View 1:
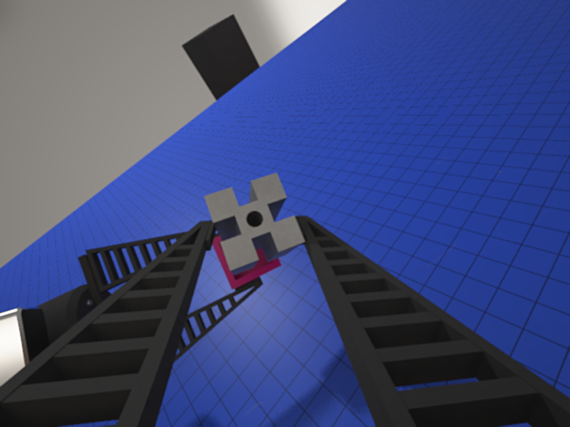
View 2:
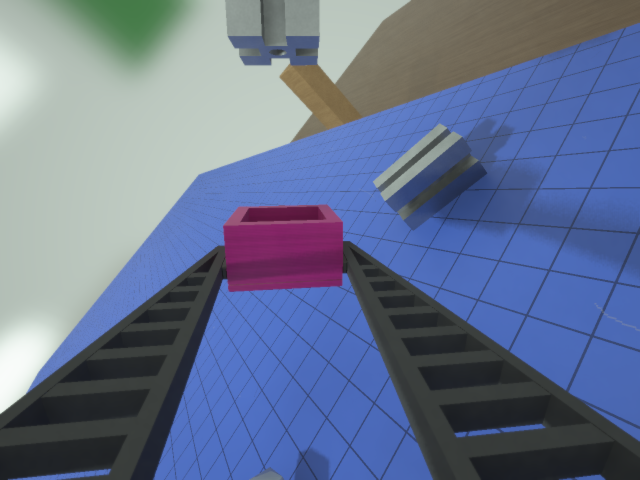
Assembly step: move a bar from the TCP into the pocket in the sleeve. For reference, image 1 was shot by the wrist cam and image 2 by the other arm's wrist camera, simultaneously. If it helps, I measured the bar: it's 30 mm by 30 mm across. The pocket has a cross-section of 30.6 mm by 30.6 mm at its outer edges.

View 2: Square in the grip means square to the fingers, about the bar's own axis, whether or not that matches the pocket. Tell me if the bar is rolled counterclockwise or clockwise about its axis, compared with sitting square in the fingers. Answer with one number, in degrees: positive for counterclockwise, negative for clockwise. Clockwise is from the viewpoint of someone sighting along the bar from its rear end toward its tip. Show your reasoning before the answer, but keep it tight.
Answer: Across its tip, its midline runs from (237, 52) to (318, 52)
Square in the fingers, that would run from (241, 56) to (316, 47)
So it's rolled about 18° counterclockwise
Answer: 18
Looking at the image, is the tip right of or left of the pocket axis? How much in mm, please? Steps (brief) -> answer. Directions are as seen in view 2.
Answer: Tip at (277, 52), pocket at (283, 213)
Gap along the axis ≈ 59.5 mm
Pushed straight in, it lands at (283, 211)
Its miss has a component of 0.2 px left
Scale that way ≈ 2.47 px/mm
Offset = 0.2 / 2.47 = 0.1 mm
Answer: left, 0.1 mm
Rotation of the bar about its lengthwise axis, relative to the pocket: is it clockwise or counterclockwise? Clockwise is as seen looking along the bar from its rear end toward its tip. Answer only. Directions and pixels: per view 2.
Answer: clockwise
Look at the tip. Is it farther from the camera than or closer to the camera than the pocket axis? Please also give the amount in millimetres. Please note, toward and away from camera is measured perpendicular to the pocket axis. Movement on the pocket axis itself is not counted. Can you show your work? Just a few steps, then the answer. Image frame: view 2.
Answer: Tip at (277, 52), pocket at (283, 213)
Gap along the axis ≈ 59.5 mm
Pushed straight in, it lands at (283, 211)
Its miss has a component of 2.4 px farther from the camera
Scale that way ≈ 0.42 px/mm
Offset = 2.4 / 0.42 = 5.7 mm
Answer: farther, 5.7 mm
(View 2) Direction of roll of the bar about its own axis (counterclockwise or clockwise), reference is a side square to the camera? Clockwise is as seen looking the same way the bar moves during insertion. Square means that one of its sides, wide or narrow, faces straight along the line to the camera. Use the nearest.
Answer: clockwise
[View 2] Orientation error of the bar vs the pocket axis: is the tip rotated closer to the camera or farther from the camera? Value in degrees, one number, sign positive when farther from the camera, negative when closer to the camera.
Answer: -3
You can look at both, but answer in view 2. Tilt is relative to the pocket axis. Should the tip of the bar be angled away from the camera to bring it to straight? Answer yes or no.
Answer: yes
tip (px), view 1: (251, 239)
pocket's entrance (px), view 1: (246, 252)
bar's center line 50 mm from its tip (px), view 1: (254, 220)
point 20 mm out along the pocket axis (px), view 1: (244, 250)
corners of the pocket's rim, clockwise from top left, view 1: (218, 242), (256, 226), (273, 262), (235, 280)
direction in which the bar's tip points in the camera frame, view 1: [-0.14, 0.24, 0.96]
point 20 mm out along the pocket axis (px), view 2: (282, 161)
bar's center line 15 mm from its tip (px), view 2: (276, 7)
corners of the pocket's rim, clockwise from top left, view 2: (248, 208), (317, 206), (327, 219), (240, 222)
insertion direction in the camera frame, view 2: [0.01, 0.97, 0.25]
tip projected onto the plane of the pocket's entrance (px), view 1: (252, 249)
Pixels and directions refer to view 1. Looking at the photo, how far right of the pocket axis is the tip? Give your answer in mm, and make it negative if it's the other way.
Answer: 5.0
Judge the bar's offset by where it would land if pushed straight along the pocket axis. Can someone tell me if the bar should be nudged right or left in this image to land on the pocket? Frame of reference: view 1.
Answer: It should be nudged left.
